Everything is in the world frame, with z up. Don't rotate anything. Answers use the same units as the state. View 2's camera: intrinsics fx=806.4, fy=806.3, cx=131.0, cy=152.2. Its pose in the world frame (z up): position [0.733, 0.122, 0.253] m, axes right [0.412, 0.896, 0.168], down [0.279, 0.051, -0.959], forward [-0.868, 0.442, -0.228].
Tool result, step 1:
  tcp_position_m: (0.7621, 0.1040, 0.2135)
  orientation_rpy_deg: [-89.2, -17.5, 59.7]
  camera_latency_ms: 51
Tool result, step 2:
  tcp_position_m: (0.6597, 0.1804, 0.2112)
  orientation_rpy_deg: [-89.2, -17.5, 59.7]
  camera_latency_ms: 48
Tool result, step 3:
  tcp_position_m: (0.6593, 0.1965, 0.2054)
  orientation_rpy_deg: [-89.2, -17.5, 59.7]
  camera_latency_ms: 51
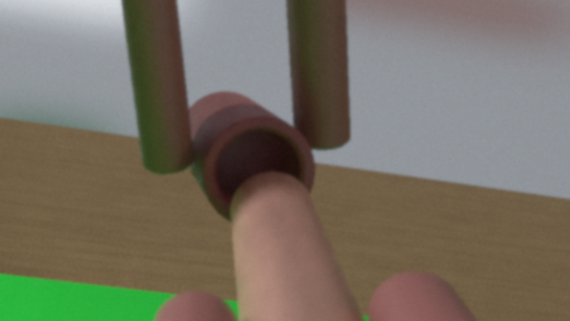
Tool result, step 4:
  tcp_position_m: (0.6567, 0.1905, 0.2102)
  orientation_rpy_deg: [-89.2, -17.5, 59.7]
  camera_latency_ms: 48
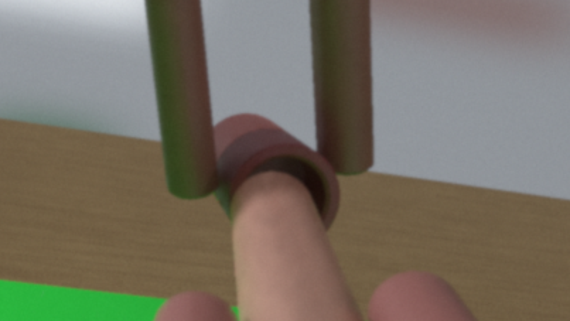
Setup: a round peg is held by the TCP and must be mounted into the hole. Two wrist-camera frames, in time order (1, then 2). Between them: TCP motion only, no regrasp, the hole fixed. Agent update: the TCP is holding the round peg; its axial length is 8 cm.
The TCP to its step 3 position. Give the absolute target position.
(0.6593, 0.1965, 0.2054)

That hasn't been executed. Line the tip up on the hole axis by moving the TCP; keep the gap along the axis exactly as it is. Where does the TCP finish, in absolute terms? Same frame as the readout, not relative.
(0.6583, 0.1947, 0.2110)

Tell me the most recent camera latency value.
48 ms
